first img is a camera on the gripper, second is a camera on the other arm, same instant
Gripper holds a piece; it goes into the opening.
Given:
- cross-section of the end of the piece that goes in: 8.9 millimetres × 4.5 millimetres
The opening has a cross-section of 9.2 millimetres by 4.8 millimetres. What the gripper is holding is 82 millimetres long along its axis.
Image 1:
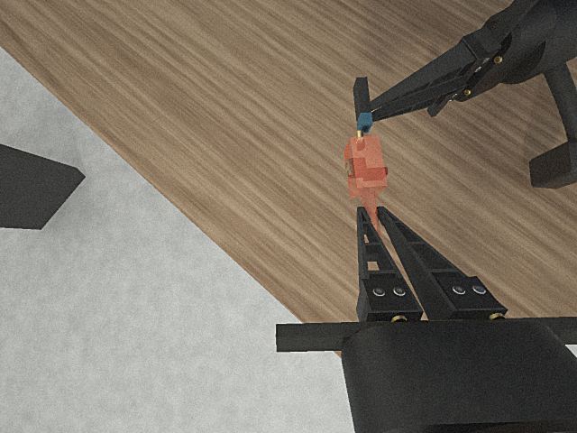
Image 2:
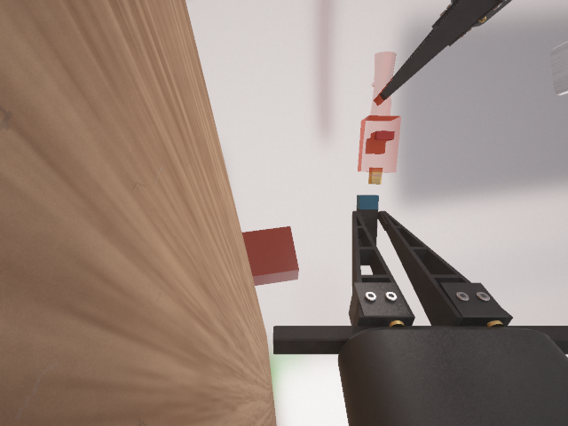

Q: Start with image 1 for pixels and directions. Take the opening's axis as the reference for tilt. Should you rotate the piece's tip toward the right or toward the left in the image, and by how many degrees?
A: Toward the right, 2°
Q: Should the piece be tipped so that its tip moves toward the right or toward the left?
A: Its tip should move toward the right.
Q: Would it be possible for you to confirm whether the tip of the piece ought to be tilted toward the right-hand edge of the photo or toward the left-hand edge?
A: It ought to be tilted toward the right-hand edge.
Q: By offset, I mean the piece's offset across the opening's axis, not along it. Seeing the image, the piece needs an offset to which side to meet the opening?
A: The right
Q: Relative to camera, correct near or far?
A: Far
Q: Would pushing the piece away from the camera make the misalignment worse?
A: No
